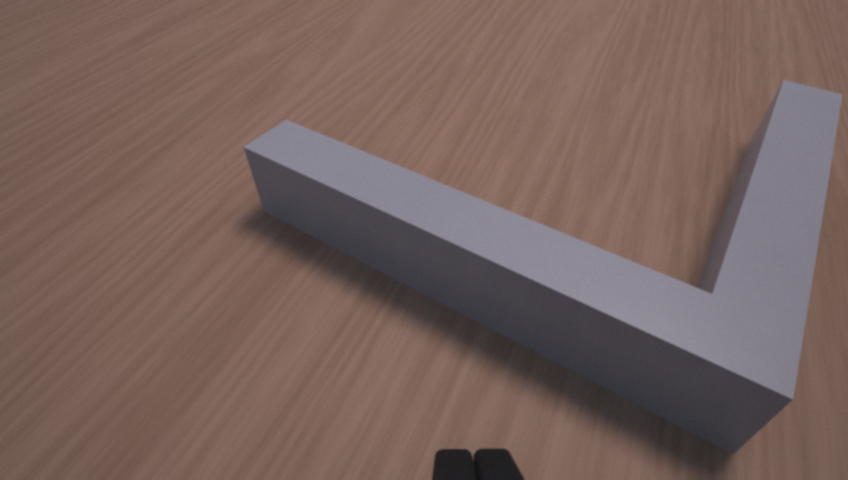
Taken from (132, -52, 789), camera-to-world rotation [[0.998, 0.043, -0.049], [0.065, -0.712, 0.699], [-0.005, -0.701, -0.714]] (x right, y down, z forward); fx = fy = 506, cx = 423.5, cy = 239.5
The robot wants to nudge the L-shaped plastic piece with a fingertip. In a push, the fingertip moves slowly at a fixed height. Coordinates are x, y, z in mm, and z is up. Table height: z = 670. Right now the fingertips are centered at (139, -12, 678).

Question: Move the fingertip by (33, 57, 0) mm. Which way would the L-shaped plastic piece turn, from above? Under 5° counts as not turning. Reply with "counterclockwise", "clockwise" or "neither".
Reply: neither

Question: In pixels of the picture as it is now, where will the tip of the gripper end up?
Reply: (588, 276)

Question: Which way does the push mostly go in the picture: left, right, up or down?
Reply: up

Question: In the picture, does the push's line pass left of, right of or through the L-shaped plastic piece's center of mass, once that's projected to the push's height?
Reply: Through it

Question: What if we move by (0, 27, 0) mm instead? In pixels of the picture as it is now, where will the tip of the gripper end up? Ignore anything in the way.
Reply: (472, 364)
